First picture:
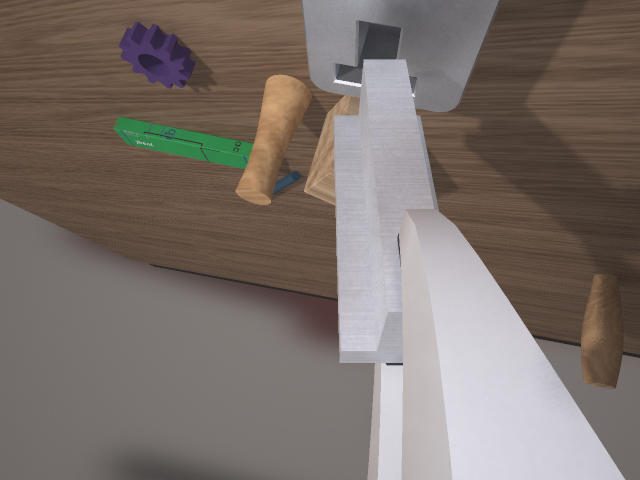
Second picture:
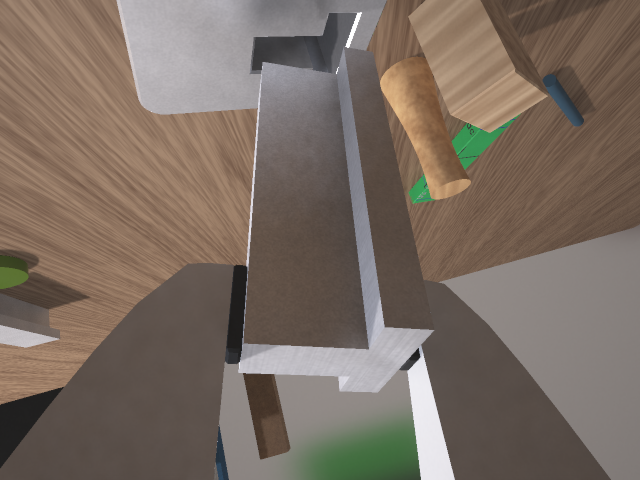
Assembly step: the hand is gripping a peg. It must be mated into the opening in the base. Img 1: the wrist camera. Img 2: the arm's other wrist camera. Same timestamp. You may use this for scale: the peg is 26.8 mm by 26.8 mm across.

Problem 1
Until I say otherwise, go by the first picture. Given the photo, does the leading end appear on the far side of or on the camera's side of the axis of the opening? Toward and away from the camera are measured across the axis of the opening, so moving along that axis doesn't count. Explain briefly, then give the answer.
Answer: The first picture: leading end at (379, 99), opening at (376, 59)
The second picture: leading end at (310, 90), opening at (300, 54)
Let g be the gap along the axis, d the offset away from the first picture's camera, and s the offset to the right in the first picture
s ≈ 4.0 mm
In the first picture it looks 10.5 mm out along the axis: 0.76 g + 0.65 d - 0.01 s = 10.5
In the second picture it looks -0.3 mm across the axis (right is positive): 0.87 d + 0.49 s = -0.3
Solving: g = 16.1 mm, d = -2.6 mm
=> camera's side
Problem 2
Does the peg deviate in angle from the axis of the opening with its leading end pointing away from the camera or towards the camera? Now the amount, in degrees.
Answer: 18° away
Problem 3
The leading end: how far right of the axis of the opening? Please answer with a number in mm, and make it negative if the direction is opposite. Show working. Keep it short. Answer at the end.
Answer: Leading end at (379, 99), opening at (376, 59)
Gap along the axis ≈ 16.2 mm
Pushed straight in, it lands at (390, 57)
Its miss has a component of 12.7 px right
Scale that way ≈ 3.18 px/mm
Offset = 12.7 / 3.18 = 4.0 mm
=> 4.0
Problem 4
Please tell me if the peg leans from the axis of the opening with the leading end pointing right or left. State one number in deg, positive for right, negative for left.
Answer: -13
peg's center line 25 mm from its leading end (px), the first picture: (386, 159)
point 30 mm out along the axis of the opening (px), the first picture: (354, 140)
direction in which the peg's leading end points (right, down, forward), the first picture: [0.00, -0.82, 0.57]
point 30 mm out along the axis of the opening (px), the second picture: (328, 141)
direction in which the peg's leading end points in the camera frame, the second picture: [-0.04, -0.79, 0.61]
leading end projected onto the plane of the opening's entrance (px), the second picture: (296, 43)
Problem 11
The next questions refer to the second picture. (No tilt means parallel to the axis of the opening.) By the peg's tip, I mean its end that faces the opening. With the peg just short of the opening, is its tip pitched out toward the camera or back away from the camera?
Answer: Back away from the camera
